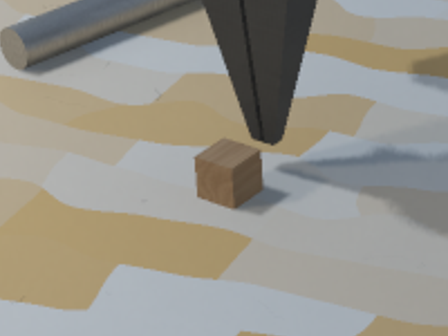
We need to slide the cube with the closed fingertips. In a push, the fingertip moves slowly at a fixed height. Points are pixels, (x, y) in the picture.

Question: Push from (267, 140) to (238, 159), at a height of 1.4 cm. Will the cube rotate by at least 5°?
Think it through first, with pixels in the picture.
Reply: In the picture, it goes mostly left.
The center of mass is at (229, 173). Projected to the push's height, it's at (228, 165).
The push's line passes through the center of mass.
Pushing left, through the center of mass, slides it with almost no turn.
Answer: No.
